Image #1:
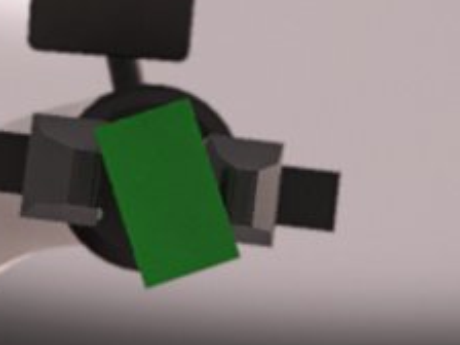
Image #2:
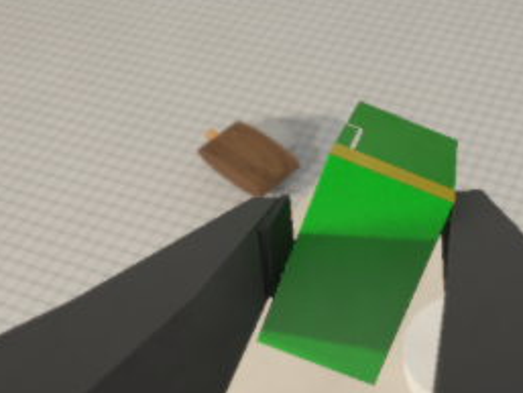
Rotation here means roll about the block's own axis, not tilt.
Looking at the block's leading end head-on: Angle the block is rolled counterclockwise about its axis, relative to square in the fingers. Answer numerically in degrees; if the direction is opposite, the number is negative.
25
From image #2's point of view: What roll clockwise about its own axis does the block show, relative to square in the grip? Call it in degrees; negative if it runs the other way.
25
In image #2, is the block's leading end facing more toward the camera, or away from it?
away
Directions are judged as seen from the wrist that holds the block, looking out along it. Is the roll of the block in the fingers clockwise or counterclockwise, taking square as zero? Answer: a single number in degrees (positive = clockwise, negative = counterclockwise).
25
